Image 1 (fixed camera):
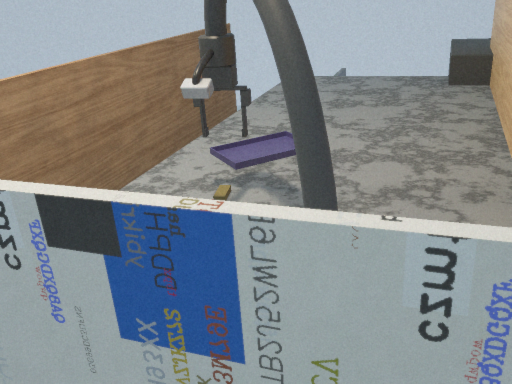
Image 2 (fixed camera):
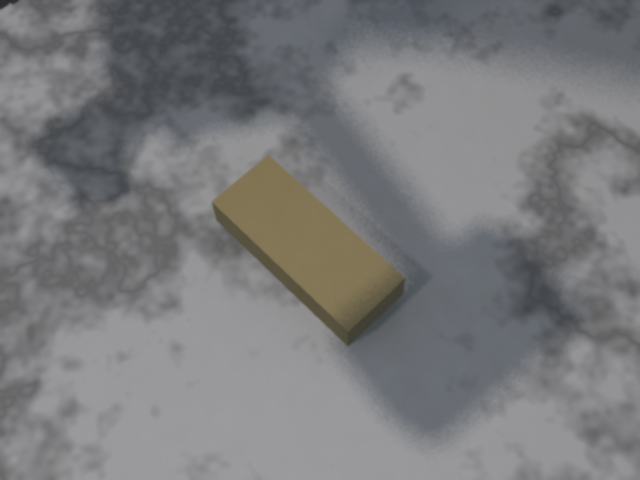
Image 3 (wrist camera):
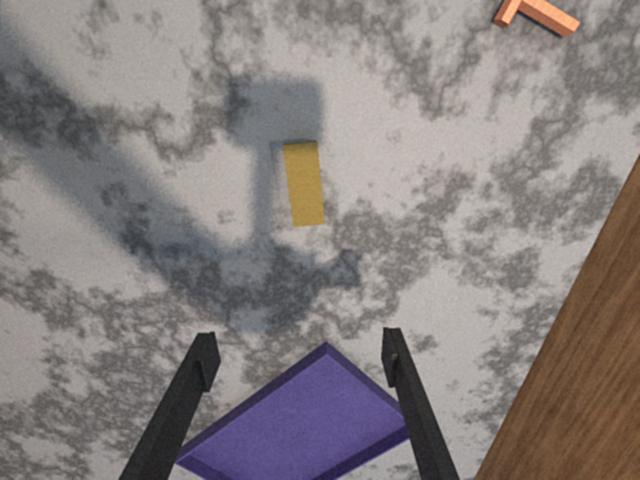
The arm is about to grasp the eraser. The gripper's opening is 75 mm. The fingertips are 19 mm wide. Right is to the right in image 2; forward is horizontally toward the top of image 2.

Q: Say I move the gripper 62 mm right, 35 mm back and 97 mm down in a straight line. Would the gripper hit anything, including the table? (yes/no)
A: no
